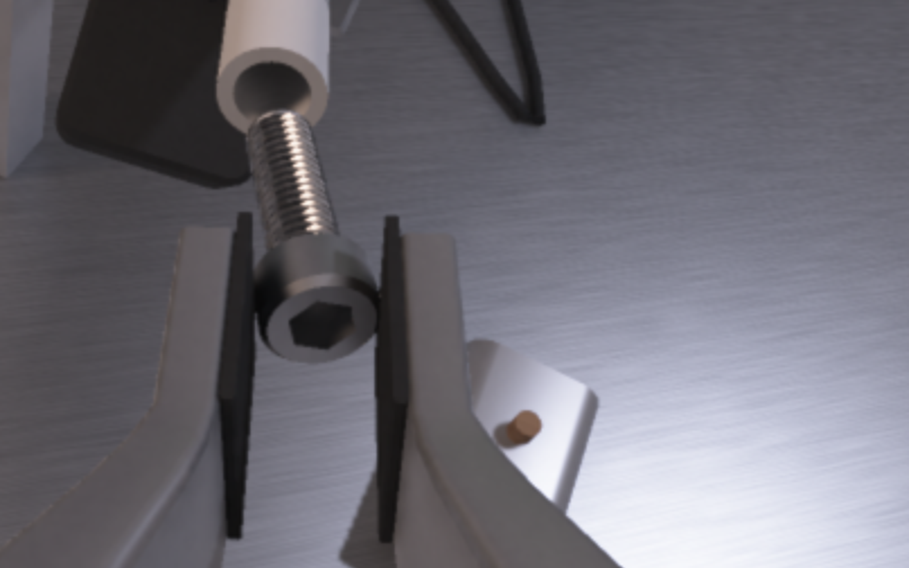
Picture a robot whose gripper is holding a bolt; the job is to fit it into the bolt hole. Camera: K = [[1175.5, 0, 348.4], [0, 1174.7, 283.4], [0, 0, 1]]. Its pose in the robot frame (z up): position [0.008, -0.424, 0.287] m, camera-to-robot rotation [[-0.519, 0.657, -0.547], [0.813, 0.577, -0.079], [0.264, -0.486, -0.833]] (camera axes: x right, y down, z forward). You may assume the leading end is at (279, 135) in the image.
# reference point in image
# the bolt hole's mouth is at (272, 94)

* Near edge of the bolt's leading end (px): (281, 108)
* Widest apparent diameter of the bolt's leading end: 66 px
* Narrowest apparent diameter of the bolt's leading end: 53 px
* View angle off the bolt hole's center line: 34°
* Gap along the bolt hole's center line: 7.3 mm
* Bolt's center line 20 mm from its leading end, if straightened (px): (268, 296)
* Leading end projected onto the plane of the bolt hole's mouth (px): (282, 88)

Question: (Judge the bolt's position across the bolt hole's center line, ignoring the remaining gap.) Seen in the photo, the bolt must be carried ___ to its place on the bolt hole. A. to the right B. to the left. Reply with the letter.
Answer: B

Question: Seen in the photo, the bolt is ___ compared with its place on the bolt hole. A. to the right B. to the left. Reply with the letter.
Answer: A

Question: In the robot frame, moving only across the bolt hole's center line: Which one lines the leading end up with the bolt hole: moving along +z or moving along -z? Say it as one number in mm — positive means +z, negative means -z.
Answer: -1.0

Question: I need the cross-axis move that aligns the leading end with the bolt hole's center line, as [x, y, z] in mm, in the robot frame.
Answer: [0.6, -0.5, -1.0]

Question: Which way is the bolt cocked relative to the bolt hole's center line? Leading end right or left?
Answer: Left

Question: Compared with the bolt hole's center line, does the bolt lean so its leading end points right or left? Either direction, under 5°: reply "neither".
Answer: Left

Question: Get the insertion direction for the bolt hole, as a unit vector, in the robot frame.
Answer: [-0.85, -0.46, -0.27]
